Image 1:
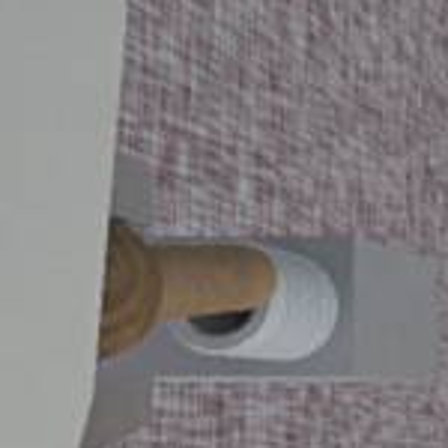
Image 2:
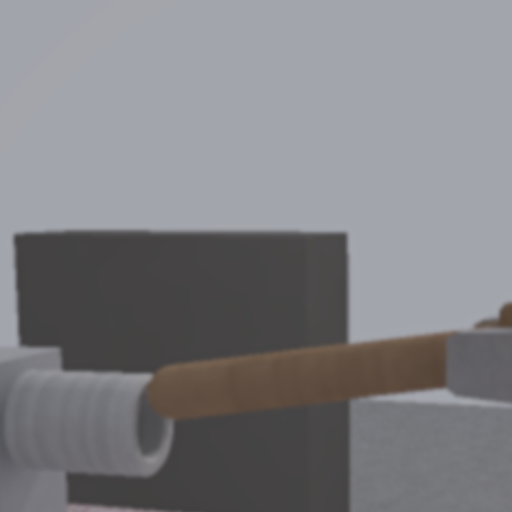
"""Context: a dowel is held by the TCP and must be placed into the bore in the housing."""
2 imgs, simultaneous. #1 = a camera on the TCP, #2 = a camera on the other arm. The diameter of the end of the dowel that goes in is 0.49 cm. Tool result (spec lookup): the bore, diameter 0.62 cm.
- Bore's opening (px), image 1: [215, 295]
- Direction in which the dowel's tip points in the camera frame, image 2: [-0.98, 0.11, 0.19]
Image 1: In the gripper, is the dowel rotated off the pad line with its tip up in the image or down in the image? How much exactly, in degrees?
6 degrees up
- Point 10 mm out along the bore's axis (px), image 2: [255, 430]
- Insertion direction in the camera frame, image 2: [-0.96, -0.04, 0.26]
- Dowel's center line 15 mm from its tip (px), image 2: [309, 376]
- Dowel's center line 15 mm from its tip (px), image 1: [188, 280]
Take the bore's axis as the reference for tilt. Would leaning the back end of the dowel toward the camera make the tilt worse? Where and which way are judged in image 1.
Yes
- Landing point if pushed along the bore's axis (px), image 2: [145, 395]
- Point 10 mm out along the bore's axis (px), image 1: [152, 285]
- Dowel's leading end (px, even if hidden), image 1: [252, 276]
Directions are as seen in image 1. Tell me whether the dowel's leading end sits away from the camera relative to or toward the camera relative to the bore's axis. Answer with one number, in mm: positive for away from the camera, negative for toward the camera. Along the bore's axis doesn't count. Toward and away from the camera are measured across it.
-3
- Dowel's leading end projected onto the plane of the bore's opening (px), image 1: [254, 277]
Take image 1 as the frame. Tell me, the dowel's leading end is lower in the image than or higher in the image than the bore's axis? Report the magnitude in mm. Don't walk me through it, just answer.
2 mm higher
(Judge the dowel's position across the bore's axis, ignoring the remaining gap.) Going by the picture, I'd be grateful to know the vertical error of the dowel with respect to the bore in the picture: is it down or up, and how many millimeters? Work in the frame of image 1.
Up, 2 mm
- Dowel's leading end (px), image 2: [149, 395]
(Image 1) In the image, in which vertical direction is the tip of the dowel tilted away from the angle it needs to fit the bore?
Up
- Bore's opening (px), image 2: [153, 425]
